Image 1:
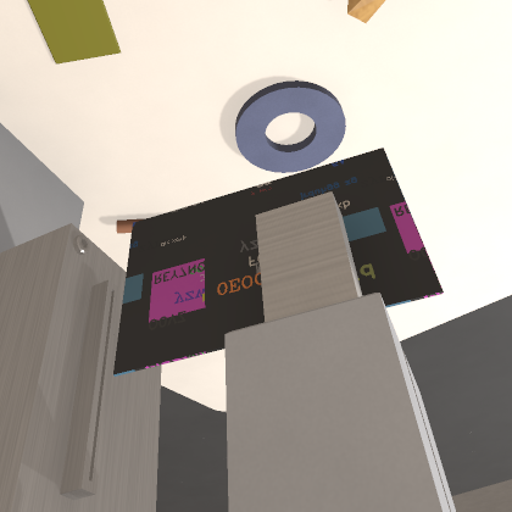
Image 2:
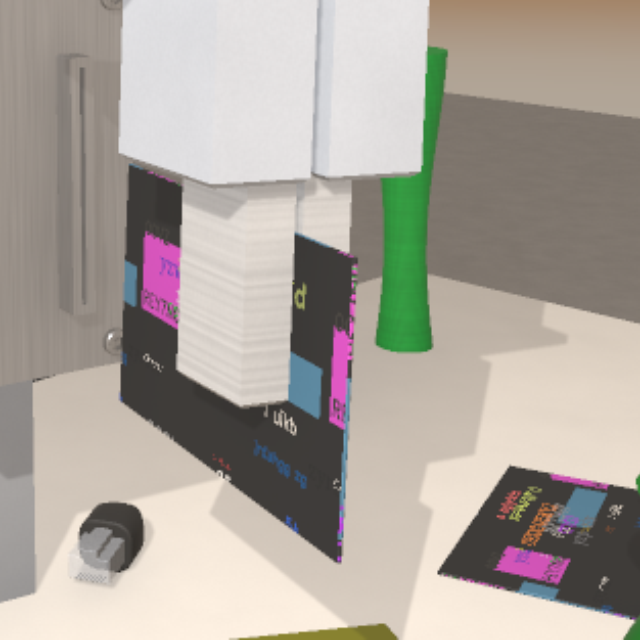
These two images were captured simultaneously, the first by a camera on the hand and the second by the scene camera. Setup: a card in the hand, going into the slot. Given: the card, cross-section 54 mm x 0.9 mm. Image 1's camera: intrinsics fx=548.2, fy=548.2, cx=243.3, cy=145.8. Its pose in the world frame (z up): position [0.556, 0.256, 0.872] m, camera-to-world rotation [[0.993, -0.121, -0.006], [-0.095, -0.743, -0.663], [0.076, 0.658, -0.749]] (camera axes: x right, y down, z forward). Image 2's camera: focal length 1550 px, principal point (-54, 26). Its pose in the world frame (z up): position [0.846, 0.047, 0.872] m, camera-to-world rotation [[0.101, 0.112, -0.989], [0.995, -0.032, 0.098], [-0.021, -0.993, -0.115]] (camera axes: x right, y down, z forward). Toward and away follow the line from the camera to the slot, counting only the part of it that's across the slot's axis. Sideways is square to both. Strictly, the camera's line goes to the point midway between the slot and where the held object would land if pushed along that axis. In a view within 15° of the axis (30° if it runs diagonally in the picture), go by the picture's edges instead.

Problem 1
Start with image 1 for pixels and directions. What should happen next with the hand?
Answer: Swing the card's rear end 4 degrees up in the image and 6 degrees towards the camera, pivoting on its tip. Twist it 3 degrees counterclockwise, as seen from its rear end. Shift the card 19.9 mm down in the image and 8.1 mm towards the camera. Then guide it straight in.
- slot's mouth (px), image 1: (103, 372)
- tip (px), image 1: (124, 290)
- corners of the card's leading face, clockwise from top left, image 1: (132, 225), (133, 227), (114, 371), (113, 370)
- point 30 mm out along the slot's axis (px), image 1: (196, 341)
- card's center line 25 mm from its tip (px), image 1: (202, 268)
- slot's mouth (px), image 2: (83, 186)
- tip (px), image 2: (125, 282)
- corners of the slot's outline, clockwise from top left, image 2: (79, 72), (84, 72), (86, 299), (82, 300)
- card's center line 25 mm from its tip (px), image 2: (178, 313)
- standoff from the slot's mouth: 8.6 mm
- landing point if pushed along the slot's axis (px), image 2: (104, 273)
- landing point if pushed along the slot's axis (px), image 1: (100, 299)

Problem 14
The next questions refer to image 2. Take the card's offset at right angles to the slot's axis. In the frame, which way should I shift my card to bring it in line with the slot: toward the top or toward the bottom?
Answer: top

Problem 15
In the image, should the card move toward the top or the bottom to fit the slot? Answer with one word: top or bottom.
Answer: top
